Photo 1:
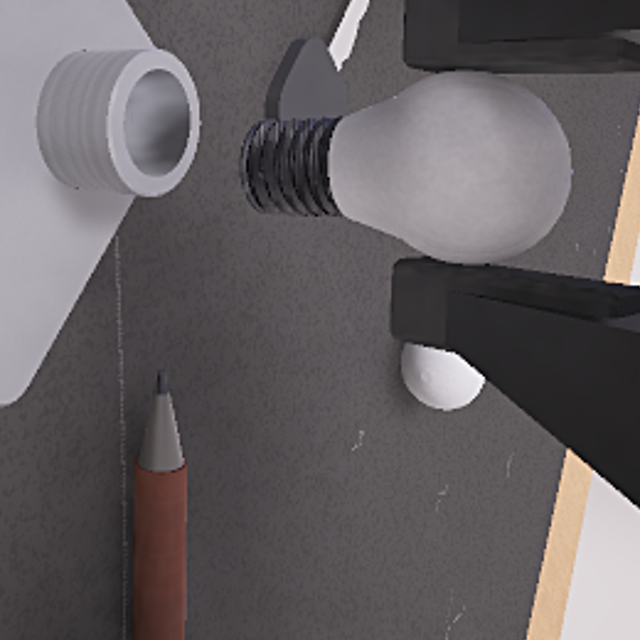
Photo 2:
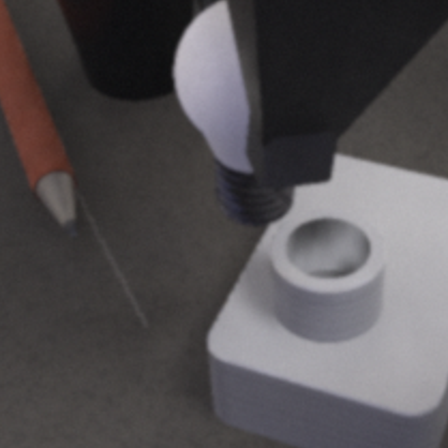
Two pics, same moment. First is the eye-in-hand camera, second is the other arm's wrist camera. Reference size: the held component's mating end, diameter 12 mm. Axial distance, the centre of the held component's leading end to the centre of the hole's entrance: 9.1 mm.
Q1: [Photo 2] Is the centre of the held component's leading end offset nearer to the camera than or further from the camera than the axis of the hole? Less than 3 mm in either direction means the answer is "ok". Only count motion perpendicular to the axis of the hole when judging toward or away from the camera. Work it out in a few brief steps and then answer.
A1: Photo 2: leading end at [255, 199], hole at [327, 247]
Photo 1: leading end at [263, 167], hole at [158, 123]
Let g be the gap along the axis, d the offset away from photo 2's camera, and s the offset to the right in photo 2
s ≈ -10.9 mm
In photo 2 it looks 7.1 mm out along the axis: 0.7 g + 0.71 d + 0.03 s = 7.1
In photo 1 it looks 13.3 mm out along the axis: 0.79 g - 0.2 d - 0.59 s = 13.3
Solving: g = 9.1 mm, d = 1.5 mm
Answer: ok
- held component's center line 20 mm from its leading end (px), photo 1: [419, 166]
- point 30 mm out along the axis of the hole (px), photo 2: [329, 93]
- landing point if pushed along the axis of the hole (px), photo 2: [257, 242]
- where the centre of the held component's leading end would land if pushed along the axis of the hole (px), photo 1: [203, 162]
